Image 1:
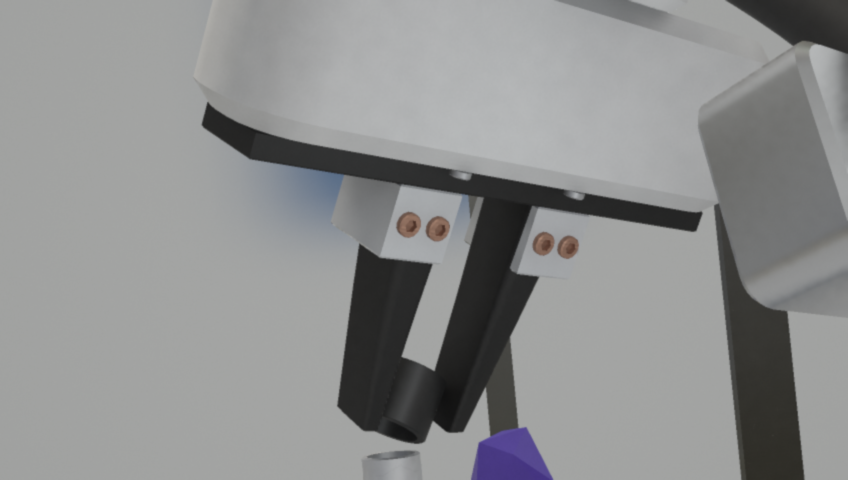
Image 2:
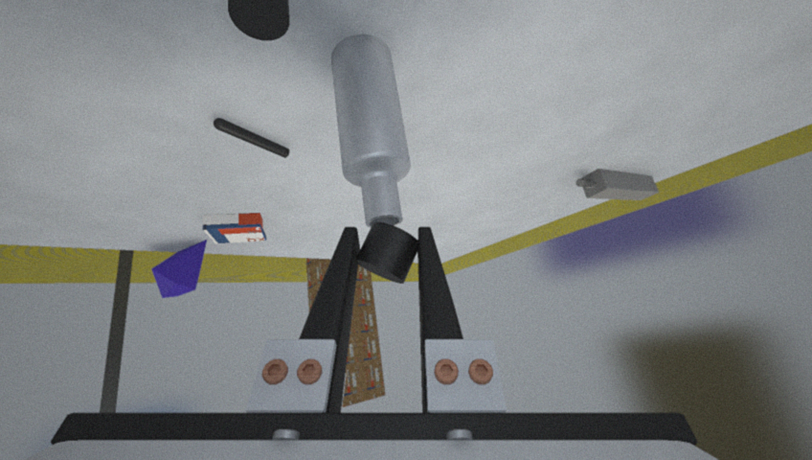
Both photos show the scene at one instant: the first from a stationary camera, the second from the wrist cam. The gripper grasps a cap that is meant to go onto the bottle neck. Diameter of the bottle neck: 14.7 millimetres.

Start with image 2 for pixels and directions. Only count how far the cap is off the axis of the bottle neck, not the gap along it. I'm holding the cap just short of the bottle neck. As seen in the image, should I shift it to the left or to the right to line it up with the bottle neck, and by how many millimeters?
To the left, 4 mm
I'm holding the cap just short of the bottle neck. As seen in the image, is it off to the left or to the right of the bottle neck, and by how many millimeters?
To the right, 4 mm
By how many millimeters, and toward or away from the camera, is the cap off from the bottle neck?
5 mm toward the camera.
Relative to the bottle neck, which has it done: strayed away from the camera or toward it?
toward
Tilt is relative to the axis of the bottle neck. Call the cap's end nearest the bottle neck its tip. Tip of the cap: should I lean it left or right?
Left.
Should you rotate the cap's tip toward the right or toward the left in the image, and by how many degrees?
Toward the left, 32.4°
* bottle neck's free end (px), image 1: [390, 454]
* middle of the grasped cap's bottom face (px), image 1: [387, 427]
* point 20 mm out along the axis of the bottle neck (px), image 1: [383, 374]
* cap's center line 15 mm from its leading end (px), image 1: [409, 372]
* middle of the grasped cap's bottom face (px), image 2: [396, 234]
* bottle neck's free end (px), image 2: [384, 222]
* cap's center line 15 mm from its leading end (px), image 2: [379, 271]
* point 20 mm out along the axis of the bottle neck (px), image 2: [391, 272]
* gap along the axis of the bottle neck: 7 mm
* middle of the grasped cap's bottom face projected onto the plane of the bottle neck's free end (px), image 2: [393, 216]
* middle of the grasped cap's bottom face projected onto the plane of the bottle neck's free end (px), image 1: [390, 458]
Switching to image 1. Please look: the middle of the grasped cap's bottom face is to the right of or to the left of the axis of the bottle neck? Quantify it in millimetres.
0 mm
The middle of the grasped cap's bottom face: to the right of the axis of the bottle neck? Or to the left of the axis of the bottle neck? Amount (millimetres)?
0 mm
